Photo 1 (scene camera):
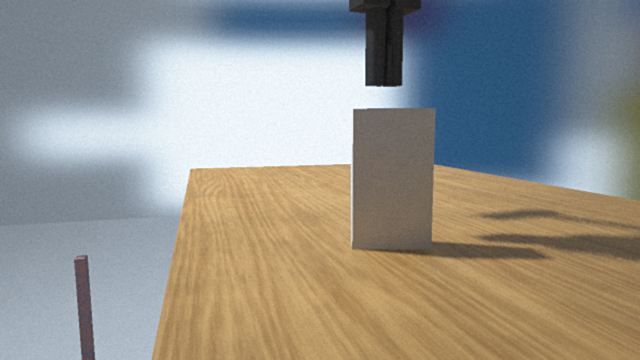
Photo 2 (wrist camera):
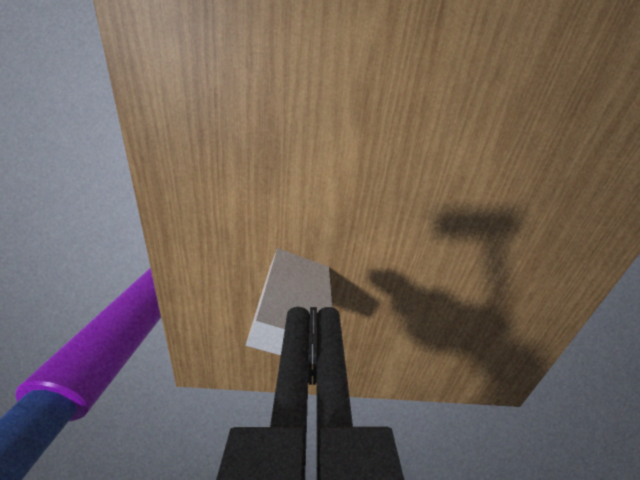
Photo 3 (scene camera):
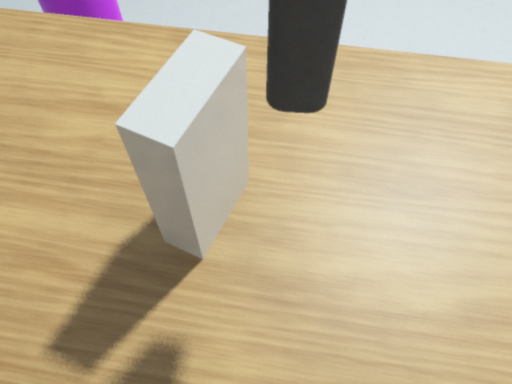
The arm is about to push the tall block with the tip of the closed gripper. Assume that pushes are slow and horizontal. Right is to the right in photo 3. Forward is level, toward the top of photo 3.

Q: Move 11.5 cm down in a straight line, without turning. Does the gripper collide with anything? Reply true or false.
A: false
